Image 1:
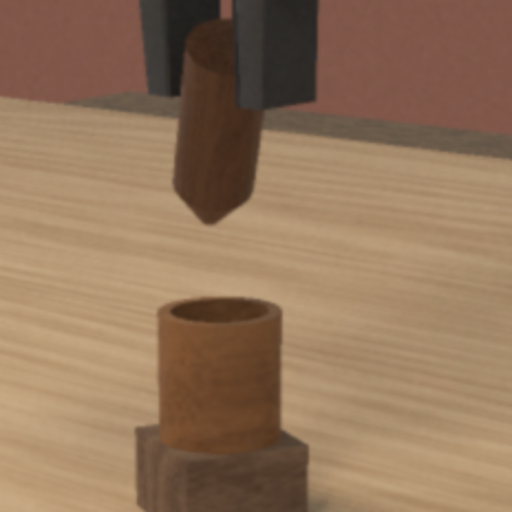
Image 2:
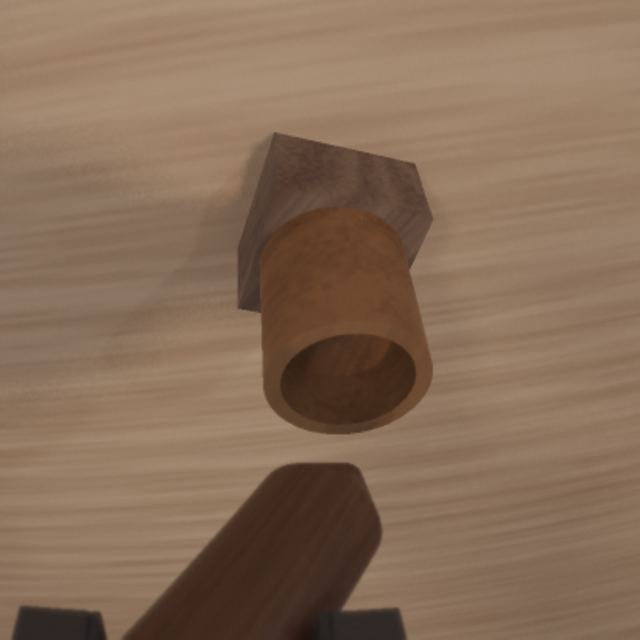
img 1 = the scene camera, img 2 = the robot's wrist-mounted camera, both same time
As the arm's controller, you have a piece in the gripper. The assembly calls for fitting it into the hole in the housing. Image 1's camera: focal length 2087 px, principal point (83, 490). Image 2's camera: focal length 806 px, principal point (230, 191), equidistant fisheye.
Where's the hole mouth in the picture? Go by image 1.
(219, 310)

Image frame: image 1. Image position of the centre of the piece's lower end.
(209, 218)

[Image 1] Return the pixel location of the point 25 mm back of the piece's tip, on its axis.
(218, 138)

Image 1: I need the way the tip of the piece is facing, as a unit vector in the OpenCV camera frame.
[-0.04, 0.62, 0.78]

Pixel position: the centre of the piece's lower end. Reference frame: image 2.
(348, 475)

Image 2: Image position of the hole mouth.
(348, 382)

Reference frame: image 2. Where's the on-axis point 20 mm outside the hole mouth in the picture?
(360, 475)

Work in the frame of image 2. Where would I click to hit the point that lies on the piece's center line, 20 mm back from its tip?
(290, 556)

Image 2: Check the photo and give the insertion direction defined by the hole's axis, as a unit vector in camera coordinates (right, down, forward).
[0.01, -0.57, 0.82]

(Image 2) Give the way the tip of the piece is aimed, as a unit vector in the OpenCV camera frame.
[0.49, -0.26, 0.83]

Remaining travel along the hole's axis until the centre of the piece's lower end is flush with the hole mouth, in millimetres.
23 mm

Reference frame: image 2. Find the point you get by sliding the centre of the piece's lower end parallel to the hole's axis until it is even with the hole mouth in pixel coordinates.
(335, 362)

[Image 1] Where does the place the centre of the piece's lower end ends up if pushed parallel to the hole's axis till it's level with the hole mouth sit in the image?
(209, 316)

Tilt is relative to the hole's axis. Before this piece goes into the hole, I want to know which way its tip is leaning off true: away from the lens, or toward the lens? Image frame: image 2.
Away from the lens

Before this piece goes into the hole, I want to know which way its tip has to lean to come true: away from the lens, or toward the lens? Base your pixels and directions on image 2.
Toward the lens

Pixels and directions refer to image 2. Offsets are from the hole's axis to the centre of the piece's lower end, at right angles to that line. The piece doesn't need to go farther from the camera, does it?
Yes, it does.

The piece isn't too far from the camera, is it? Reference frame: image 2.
No, it isn't.

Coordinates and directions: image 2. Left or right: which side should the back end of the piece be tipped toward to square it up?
Right

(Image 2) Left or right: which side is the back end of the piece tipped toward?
Left
